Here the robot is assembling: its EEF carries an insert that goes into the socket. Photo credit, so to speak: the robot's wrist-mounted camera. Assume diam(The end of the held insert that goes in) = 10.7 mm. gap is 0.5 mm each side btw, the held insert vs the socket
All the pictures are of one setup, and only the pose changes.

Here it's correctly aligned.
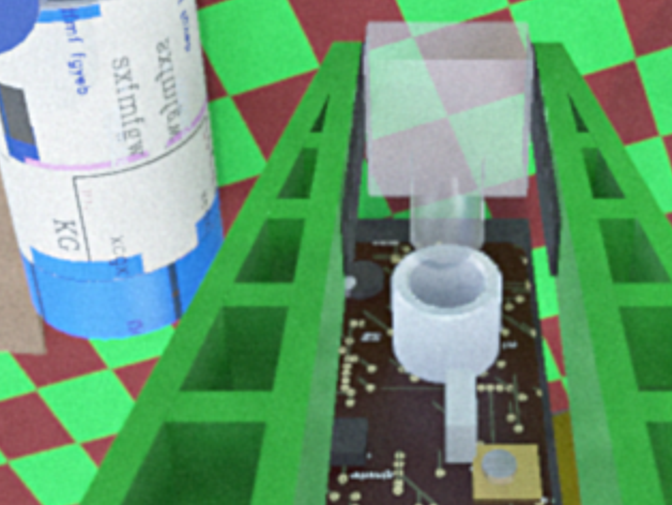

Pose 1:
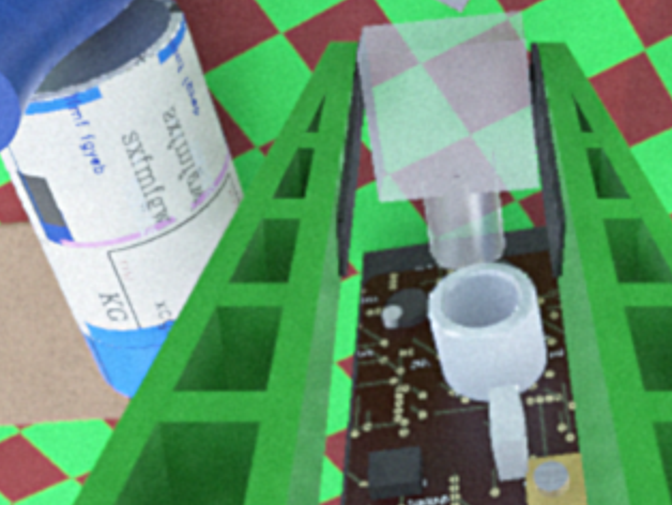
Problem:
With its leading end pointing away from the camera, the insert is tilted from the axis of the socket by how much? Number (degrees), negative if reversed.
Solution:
-7
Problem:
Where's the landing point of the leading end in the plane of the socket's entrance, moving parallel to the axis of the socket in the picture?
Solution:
[482, 313]

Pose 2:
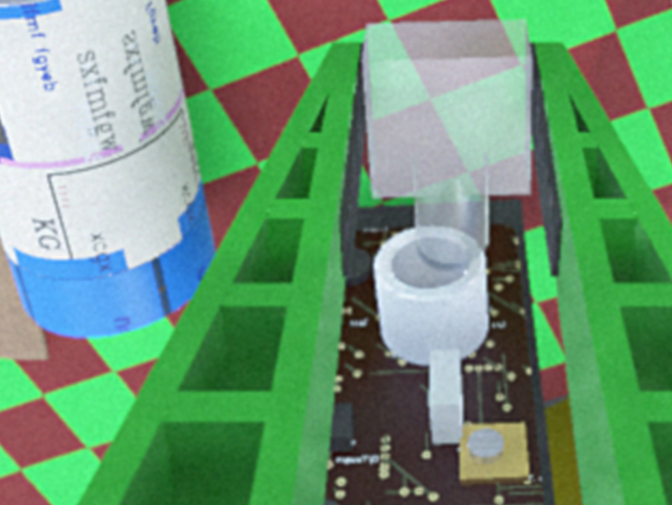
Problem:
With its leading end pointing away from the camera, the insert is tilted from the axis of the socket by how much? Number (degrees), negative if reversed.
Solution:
0
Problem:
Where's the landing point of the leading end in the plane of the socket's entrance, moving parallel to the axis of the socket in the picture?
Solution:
[453, 259]

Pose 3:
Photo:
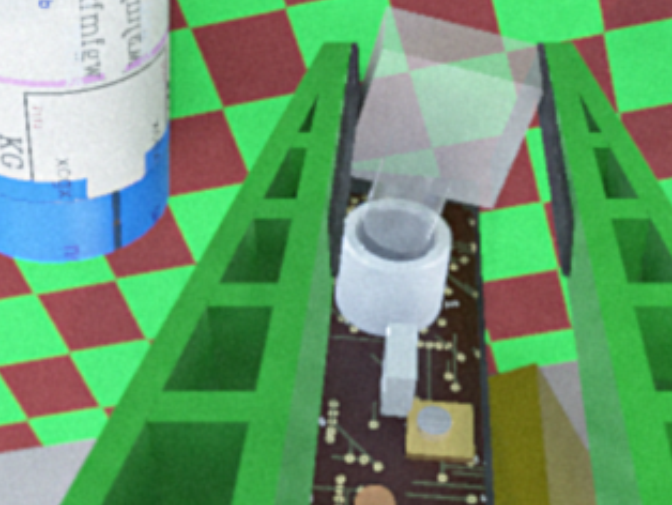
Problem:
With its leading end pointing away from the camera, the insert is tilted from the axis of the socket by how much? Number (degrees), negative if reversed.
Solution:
2
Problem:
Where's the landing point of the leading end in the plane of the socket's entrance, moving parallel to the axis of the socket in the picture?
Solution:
[395, 232]

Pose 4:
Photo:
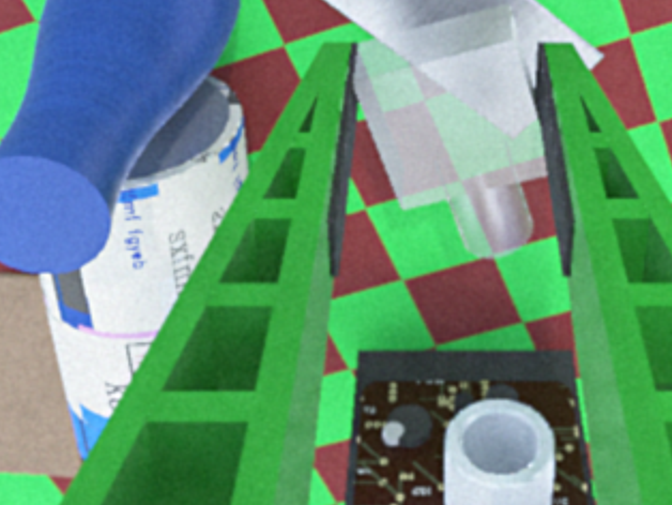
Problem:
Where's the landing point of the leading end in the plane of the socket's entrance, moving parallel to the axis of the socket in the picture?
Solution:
[493, 378]

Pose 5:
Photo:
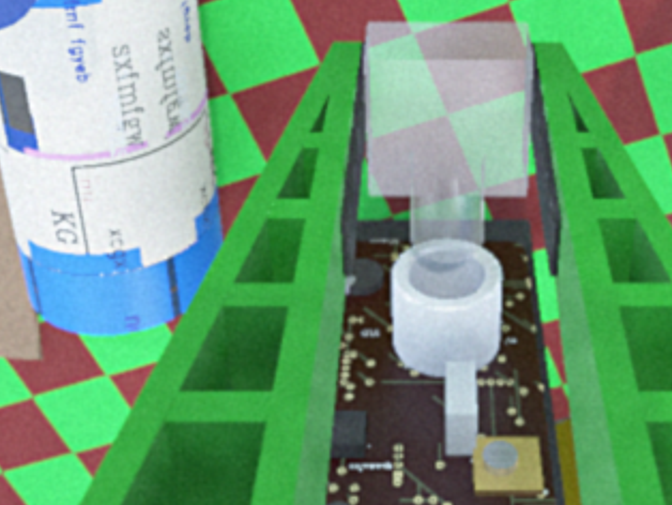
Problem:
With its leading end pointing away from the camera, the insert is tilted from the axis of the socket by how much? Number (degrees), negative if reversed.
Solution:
2
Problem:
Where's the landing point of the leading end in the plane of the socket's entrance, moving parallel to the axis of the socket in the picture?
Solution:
[446, 271]

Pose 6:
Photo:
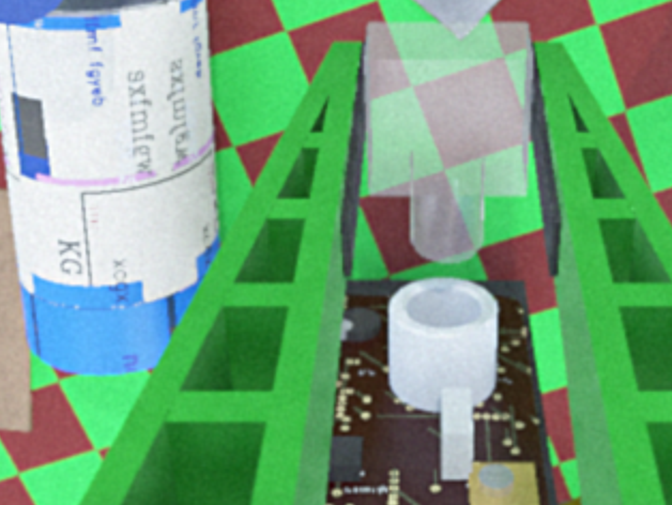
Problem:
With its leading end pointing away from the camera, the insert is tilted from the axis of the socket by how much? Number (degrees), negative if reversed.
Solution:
11
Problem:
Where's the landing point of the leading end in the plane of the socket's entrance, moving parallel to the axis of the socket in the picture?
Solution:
[446, 311]

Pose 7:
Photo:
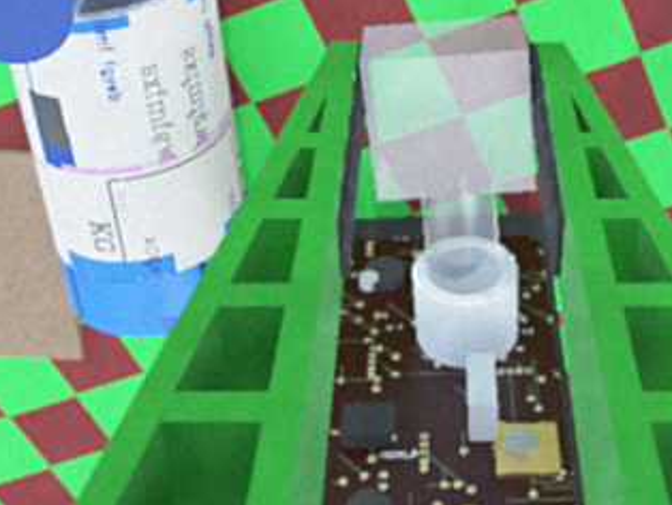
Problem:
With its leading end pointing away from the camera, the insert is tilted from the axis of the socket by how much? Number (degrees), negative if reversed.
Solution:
-1
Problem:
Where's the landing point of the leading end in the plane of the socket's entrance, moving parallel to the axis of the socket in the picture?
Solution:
[464, 301]
